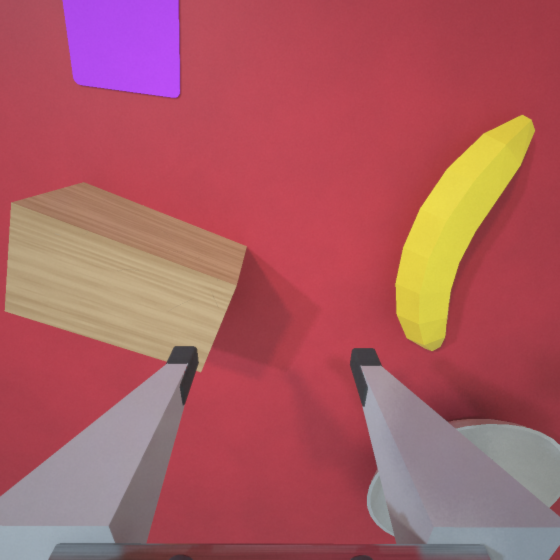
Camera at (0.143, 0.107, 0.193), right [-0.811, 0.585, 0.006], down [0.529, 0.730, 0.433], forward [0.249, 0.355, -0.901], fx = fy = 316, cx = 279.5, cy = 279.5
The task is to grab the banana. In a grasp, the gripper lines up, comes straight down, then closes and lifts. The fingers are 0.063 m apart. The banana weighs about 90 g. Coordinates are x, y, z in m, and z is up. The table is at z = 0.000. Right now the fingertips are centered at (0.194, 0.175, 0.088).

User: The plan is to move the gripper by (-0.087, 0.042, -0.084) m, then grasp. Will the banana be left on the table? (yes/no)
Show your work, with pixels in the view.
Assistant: Open fingertips: (376, 247) and (475, 249)
Their height above the table: 0.004 m
Way in: clear.
The fingers overlap it by 0.027 m from their tips.
Width at the pads: 0.035 m
Once gripped, the pads press on it about 5° from head-on.
Weight: about 90 g
Center of mass: (442, 252), 0.005 m horizontally from the middle of where it's gripped
The pads can hold that.
Answer: no

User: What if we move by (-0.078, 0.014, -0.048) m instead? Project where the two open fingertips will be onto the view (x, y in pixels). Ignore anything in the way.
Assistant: (353, 238) and (477, 240)

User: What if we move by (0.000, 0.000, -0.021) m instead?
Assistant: (208, 325) and (341, 327)

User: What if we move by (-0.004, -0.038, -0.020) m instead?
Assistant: (155, 261) and (304, 263)

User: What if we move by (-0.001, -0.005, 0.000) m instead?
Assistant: (190, 346) and (345, 347)
